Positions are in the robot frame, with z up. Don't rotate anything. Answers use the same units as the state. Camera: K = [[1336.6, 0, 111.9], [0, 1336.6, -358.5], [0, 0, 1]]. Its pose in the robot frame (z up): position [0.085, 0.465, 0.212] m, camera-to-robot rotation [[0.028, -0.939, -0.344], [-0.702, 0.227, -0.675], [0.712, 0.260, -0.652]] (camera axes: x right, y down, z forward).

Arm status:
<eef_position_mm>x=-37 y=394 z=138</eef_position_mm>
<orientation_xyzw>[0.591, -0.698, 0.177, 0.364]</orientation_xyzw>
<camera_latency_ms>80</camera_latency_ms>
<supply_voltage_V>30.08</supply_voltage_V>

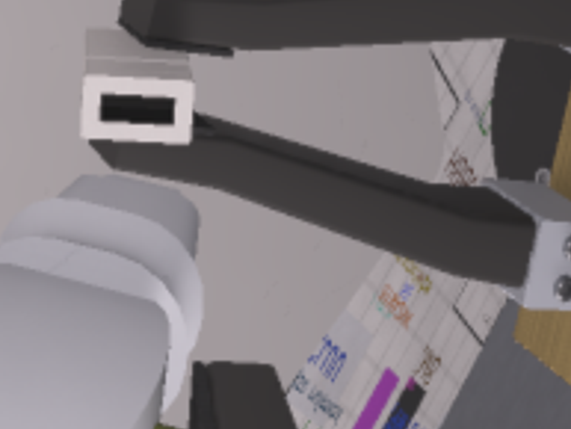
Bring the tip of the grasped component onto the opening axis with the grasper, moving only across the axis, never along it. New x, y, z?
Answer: x=-37 y=394 z=138
